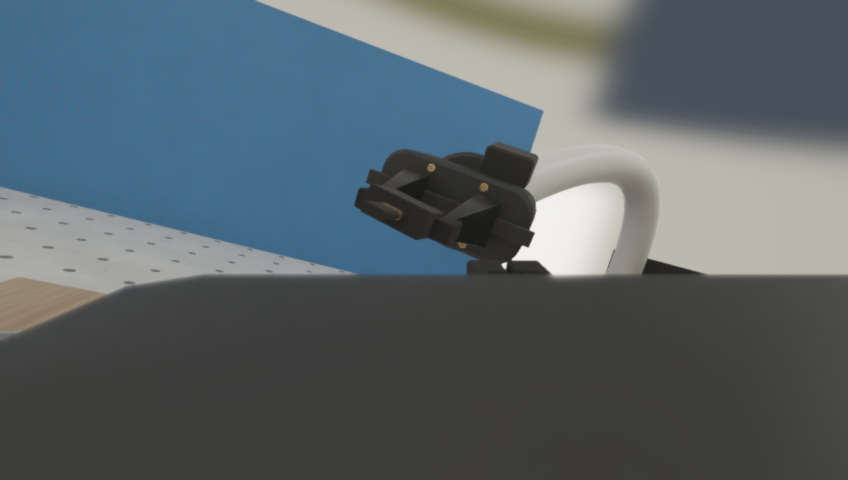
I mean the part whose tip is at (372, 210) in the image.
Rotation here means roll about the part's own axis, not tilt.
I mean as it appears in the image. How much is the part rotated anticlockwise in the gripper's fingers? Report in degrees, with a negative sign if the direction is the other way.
-4
